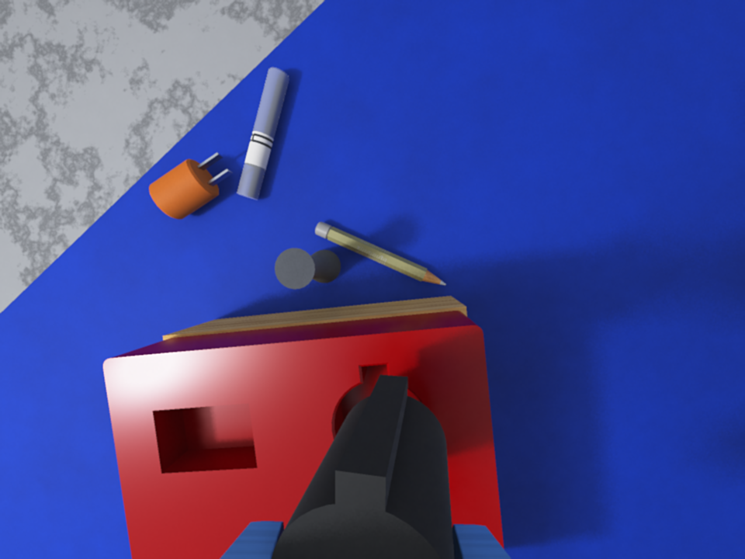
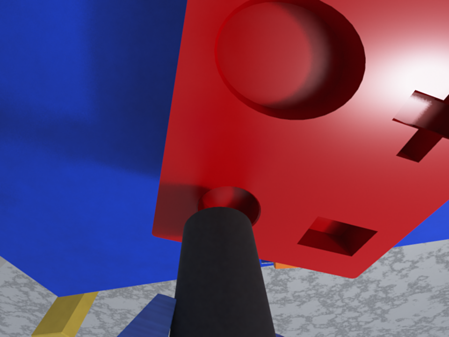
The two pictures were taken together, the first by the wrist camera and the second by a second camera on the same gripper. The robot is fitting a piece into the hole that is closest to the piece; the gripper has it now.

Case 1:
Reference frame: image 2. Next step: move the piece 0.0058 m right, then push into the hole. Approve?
No. Swing the piece's tail end 5° left, pivoting on its leading end. Roll it 7° counterclockwise, as seen from its tail end. Then make that move, and push it straight in.
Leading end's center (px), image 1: (392, 444)
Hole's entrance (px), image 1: (380, 427)
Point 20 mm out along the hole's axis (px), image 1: (377, 454)
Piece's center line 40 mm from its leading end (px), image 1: (373, 529)
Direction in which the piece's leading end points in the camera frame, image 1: [0.18, -0.06, 0.98]
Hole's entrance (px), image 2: (228, 211)
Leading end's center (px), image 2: (218, 231)
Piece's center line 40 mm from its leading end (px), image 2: (221, 309)
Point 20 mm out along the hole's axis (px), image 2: (227, 237)
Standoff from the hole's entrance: 0.0163 m
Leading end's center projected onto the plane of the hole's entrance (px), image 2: (219, 211)
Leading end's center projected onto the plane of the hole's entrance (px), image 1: (393, 423)
